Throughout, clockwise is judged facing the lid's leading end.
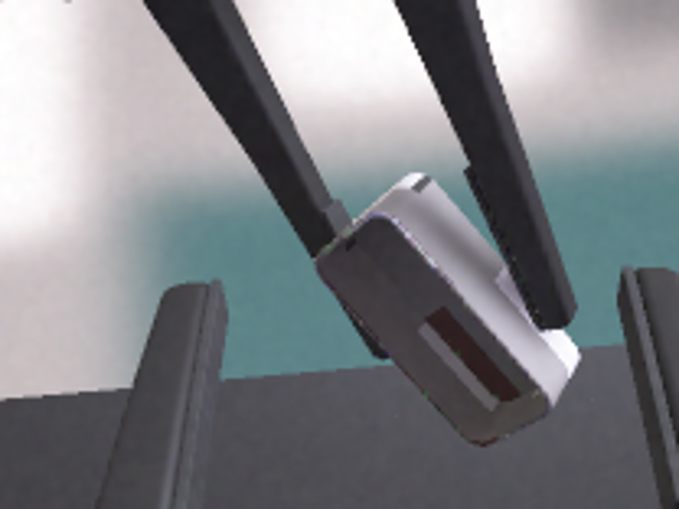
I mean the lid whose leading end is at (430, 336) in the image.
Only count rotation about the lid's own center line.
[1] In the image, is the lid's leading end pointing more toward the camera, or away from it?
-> Toward
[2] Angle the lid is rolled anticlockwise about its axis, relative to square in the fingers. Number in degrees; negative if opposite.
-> 19
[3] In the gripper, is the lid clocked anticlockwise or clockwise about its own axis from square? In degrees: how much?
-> Anticlockwise, 19 deg
